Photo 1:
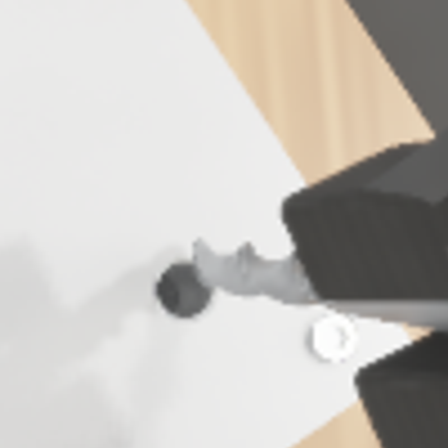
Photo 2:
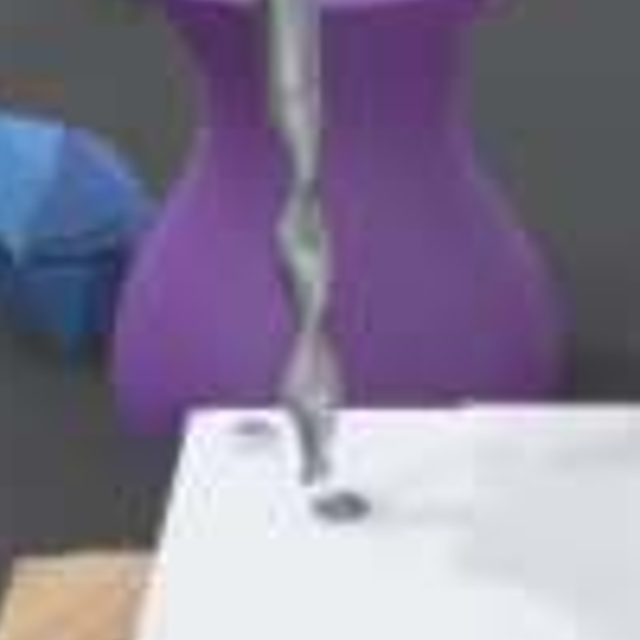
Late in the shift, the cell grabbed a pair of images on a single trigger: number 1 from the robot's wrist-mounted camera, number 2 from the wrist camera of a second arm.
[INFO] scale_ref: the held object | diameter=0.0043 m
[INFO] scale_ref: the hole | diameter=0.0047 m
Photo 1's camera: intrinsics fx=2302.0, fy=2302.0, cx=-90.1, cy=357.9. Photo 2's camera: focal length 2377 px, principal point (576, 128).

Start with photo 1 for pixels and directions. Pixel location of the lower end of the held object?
(204, 263)

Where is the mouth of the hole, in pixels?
(185, 289)

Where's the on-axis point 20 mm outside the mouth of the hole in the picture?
(242, 276)

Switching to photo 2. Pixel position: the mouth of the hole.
(342, 503)

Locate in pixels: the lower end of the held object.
(316, 475)

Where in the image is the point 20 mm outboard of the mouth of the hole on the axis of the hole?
(334, 269)

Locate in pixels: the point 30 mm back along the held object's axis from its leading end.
(291, 93)

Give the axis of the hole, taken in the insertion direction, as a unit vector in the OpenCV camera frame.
[0.00, 0.93, 0.36]

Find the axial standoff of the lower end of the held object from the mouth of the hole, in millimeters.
3.2 mm

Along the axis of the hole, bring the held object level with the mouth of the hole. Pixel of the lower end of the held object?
(317, 511)

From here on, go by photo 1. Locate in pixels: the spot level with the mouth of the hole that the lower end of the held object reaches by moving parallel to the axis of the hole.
(195, 265)

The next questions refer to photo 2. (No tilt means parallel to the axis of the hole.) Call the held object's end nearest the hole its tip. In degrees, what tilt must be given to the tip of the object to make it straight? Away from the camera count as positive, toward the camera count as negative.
+9°

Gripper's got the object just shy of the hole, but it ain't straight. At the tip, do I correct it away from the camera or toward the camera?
Away

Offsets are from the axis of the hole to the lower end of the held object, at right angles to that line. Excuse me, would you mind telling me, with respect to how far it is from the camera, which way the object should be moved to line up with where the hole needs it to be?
Farther from the camera

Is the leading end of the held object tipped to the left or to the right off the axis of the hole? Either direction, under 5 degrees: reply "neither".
neither

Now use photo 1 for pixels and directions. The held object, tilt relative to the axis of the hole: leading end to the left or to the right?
left

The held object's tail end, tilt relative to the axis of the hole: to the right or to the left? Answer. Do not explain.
right

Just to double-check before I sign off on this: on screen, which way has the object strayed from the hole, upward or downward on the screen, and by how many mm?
Upward, 2.0 mm
